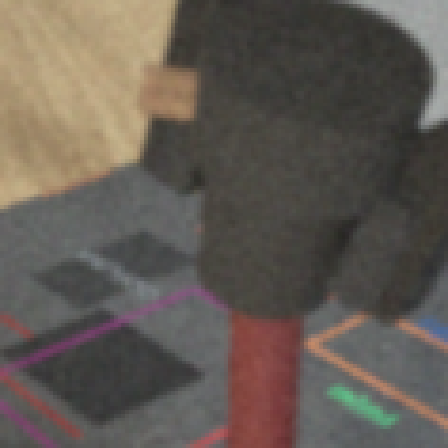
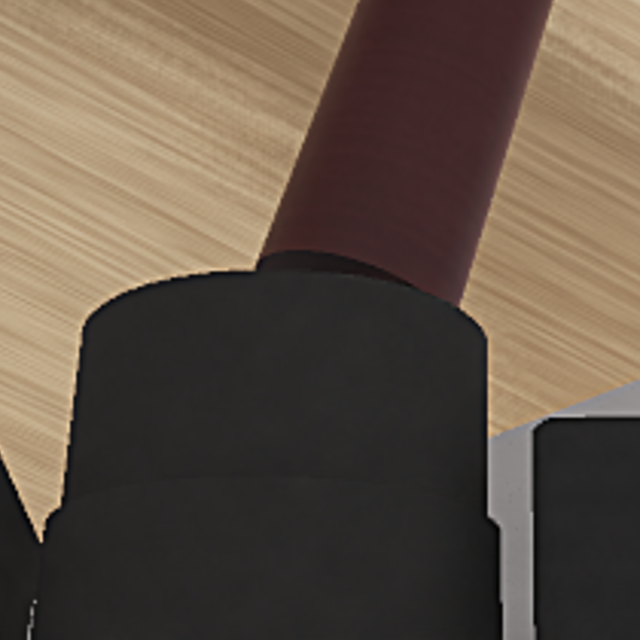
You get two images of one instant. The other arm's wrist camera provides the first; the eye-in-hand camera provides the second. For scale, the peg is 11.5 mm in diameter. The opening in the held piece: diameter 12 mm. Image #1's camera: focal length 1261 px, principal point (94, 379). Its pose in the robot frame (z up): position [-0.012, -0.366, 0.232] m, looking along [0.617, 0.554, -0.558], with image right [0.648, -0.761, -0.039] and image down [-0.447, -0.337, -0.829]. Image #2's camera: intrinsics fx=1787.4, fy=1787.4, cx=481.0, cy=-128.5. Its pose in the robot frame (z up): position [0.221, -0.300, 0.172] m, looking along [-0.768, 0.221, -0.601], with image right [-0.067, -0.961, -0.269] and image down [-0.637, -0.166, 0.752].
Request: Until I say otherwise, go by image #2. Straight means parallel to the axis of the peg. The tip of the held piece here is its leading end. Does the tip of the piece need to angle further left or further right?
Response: Further right
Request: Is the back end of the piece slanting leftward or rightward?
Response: It slants rightward.
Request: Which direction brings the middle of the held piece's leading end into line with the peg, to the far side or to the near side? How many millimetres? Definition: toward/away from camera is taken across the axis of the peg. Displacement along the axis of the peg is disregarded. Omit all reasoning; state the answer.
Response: 1 mm to the far side
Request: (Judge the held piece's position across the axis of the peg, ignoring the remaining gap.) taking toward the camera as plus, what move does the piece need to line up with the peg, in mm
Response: -1 mm
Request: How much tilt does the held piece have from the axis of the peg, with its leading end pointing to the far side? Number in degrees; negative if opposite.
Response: -2
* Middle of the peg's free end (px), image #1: (267, 301)
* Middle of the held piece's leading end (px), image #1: (263, 271)
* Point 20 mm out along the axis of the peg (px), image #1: (272, 181)
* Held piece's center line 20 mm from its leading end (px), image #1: (290, 170)
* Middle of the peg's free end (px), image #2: (351, 303)
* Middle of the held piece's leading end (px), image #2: (286, 338)
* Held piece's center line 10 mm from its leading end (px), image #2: (275, 533)
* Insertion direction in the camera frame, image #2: [0.27, -0.75, 0.60]
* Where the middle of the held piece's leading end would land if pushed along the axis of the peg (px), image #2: (309, 278)
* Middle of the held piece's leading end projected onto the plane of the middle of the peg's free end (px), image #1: (263, 291)
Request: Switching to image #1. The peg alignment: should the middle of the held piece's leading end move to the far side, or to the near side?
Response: Near side
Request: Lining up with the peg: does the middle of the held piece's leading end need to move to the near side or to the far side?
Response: Near side
